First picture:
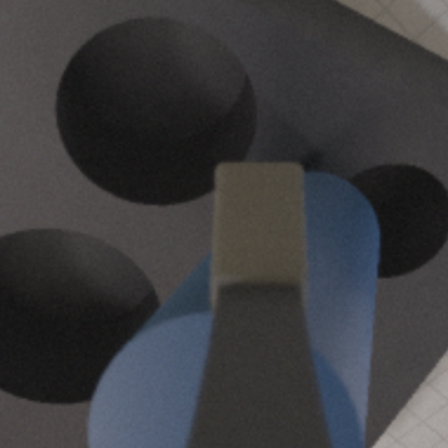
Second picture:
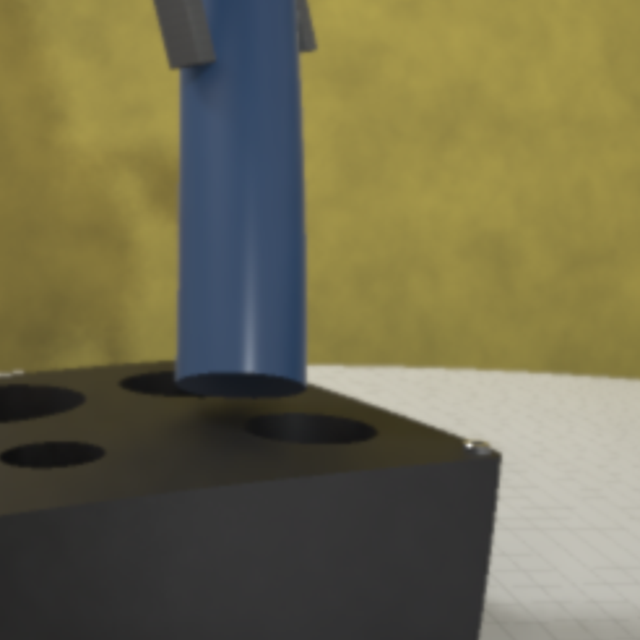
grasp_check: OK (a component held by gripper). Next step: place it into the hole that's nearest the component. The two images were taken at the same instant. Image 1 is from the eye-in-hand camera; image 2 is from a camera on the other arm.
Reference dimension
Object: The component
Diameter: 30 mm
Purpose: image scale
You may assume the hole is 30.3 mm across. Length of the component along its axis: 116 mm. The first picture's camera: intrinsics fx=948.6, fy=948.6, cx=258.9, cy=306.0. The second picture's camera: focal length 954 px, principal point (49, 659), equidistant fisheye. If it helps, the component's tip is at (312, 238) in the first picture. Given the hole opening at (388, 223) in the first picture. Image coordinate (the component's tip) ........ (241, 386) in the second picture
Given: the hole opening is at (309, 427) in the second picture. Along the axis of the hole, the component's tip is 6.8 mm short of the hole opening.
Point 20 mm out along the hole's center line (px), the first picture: (405, 268)
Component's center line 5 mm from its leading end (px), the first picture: (310, 242)
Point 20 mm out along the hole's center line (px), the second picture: (311, 336)
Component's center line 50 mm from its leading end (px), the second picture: (242, 184)
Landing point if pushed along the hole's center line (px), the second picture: (241, 415)
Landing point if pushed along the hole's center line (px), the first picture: (308, 223)
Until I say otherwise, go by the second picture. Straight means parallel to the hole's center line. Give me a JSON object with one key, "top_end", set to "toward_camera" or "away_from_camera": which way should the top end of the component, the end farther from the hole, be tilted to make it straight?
{"top_end": "toward_camera"}
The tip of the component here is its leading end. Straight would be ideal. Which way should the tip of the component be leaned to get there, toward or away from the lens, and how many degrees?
Away from the lens, 22.1°
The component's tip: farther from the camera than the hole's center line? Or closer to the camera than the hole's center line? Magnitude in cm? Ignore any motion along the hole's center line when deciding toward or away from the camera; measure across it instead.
Farther, 1.03 cm
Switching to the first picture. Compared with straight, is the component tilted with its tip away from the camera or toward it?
It's tilted with its tip away from the camera.
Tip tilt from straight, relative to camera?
21.4° away from the camera.
